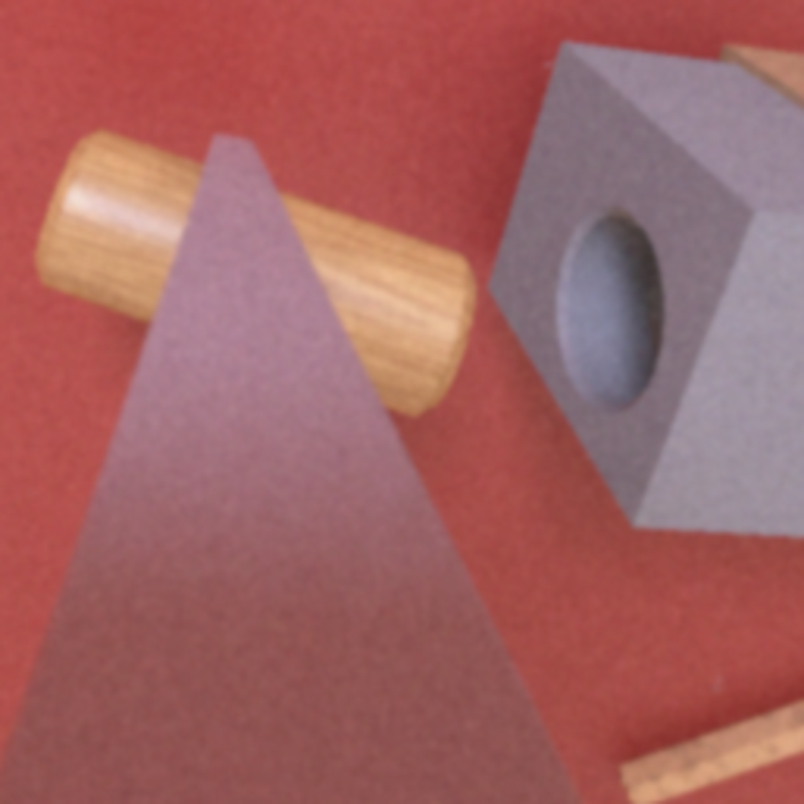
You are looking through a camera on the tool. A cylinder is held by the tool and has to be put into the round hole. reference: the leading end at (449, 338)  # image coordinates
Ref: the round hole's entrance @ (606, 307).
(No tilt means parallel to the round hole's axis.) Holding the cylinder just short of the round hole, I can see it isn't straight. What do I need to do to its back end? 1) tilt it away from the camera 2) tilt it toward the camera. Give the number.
2
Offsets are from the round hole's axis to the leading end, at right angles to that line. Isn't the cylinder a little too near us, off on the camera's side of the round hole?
Yes
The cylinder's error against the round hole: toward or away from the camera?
Toward
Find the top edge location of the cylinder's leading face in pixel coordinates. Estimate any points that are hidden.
(468, 272)
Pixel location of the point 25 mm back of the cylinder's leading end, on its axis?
(280, 278)
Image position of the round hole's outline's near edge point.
(659, 310)
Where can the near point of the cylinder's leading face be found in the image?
(467, 338)
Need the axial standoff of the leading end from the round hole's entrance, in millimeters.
29.3
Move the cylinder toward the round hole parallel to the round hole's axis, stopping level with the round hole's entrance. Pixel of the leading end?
(640, 354)
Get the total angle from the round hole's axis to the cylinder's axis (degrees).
16.8
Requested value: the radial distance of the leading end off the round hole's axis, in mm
11.5
